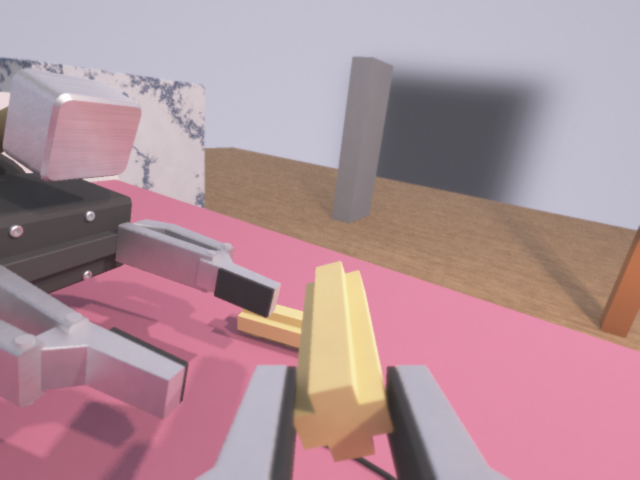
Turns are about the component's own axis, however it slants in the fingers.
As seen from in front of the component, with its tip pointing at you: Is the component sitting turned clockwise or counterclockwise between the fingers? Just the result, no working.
Clockwise
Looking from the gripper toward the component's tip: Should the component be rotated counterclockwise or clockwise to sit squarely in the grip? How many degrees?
16° clockwise
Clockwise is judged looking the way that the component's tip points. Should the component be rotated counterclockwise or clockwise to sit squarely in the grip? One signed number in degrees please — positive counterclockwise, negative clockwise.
-16
